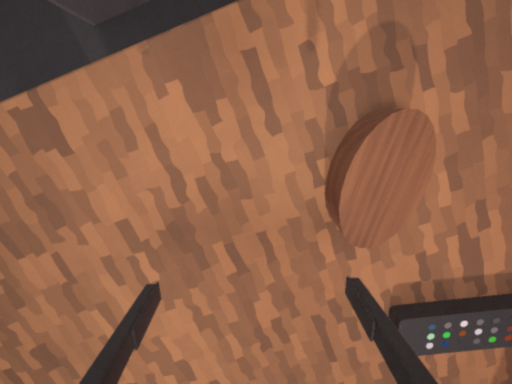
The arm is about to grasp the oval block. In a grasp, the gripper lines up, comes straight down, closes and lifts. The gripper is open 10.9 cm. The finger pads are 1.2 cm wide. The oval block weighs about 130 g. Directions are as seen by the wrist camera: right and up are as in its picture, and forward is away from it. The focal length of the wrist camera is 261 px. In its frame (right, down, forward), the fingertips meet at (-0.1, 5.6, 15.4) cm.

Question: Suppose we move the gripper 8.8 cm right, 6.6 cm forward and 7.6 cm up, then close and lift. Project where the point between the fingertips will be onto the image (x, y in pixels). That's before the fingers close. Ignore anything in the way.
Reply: (358, 169)

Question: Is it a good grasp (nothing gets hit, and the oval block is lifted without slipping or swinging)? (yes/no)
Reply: yes

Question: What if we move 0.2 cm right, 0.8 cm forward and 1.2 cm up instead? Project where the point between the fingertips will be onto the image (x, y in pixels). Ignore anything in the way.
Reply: (256, 262)

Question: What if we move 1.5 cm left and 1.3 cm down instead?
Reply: (227, 310)

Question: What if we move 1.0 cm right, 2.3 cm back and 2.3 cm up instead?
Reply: (273, 258)

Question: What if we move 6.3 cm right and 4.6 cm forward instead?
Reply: (336, 265)

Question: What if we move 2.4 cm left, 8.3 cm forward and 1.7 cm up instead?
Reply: (227, 235)

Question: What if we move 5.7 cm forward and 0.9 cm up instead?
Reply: (254, 250)

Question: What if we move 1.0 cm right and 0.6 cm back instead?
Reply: (270, 291)

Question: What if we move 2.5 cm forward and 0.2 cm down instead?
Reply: (253, 277)
